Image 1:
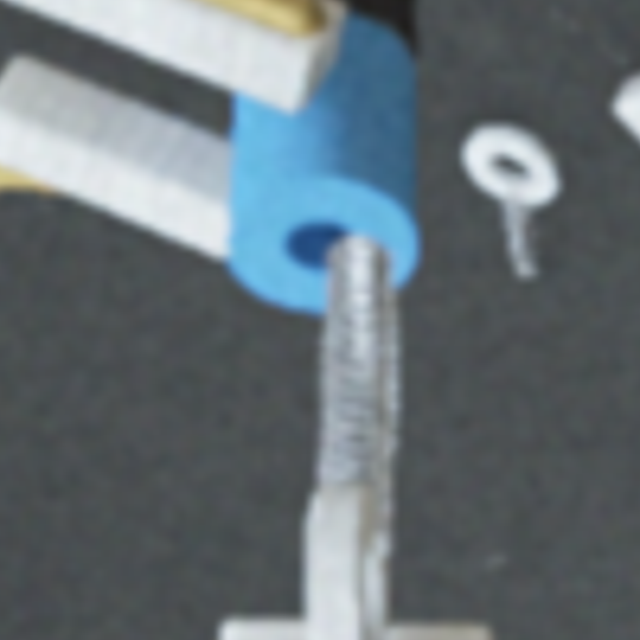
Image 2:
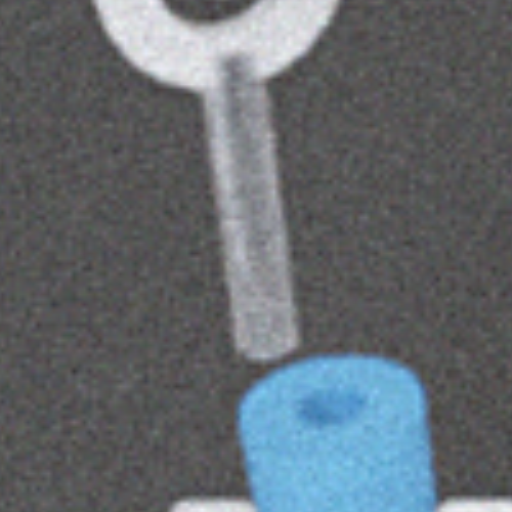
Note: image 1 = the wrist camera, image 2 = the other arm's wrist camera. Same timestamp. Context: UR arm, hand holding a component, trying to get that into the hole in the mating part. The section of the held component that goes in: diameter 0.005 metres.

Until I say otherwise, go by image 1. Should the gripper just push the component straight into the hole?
No. Shift the component 3.1 mm to the left and 4.2 mm away from the viewer. Then push it straight in.
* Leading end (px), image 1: (360, 256)
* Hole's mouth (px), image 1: (320, 246)
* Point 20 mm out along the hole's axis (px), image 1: (312, 448)
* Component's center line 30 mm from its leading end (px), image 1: (353, 596)
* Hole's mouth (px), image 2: (331, 406)
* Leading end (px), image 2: (267, 343)
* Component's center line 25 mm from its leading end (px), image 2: (229, 55)
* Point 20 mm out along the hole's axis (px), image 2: (297, 184)
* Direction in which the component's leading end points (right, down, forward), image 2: [0.09, 0.85, 0.52]
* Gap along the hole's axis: 4.9 mm
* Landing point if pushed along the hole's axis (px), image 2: (276, 394)
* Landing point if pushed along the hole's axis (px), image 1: (362, 209)
